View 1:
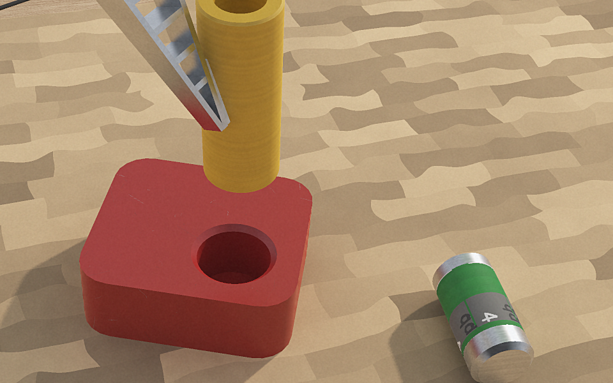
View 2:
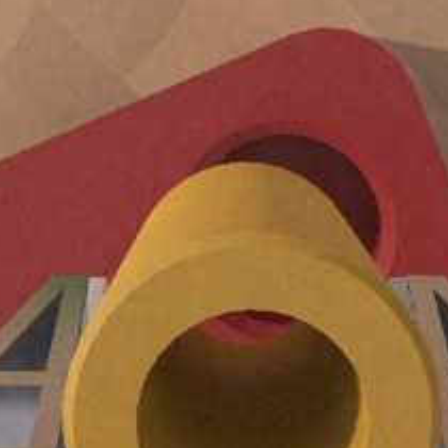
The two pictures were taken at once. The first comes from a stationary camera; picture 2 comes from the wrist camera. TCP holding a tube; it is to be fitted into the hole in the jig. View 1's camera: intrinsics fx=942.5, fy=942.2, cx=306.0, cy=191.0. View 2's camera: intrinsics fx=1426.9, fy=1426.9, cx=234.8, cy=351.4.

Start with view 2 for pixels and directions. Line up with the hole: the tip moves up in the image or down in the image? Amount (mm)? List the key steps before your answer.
Tip at (245, 276), hole at (284, 232)
Gap along the axis ≈ 38.0 mm
Pushed straight in, it lands at (269, 232)
Its miss has a component of 0.1 px up in the image
Scale that way ≈ 7.42 px/mm
Offset = 0.1 / 7.42 = 0.0 mm
Answer: 0.0 mm
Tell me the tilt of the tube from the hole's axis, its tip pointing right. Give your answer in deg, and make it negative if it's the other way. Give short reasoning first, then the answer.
Tip at (245, 276)
50 mm back along its center line: (250, 376)
If it were straight, that would be at (188, 380)
The difference has a component of 61.5 px right
At about 13.43 px/mm, that's 61.5 / 13.43 = 4.6 mm
Its rear end leans asin(4.6 / 50) = 5° that way, so its tip points left
Answer: -5
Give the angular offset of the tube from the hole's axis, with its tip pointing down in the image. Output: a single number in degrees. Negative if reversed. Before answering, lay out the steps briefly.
Tip at (245, 276)
50 mm back along its center line: (250, 376)
If it were straight, that would be at (188, 380)
The difference has a component of 4.9 px up in the image
At about 13.15 px/mm, that's 4.9 / 13.15 = 0.4 mm
Its rear end leans asin(0.4 / 50) = 0° that way
Answer: 0
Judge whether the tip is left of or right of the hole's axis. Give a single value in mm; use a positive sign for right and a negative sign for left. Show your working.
Tip at (245, 276), hole at (284, 232)
Gap along the axis ≈ 38.0 mm
Pushed straight in, it lands at (269, 232)
Its miss has a component of 15.1 px left
Scale that way ≈ 7.44 px/mm
Offset = 15.1 / 7.44 = 2.0 mm
Answer: -2.0
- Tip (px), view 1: (241, 165)
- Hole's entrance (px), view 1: (234, 252)
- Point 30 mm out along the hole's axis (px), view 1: (237, 187)
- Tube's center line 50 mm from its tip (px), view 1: (240, 39)
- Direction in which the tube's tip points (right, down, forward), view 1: [-0.04, 0.70, 0.71]
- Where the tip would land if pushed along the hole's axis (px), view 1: (237, 249)
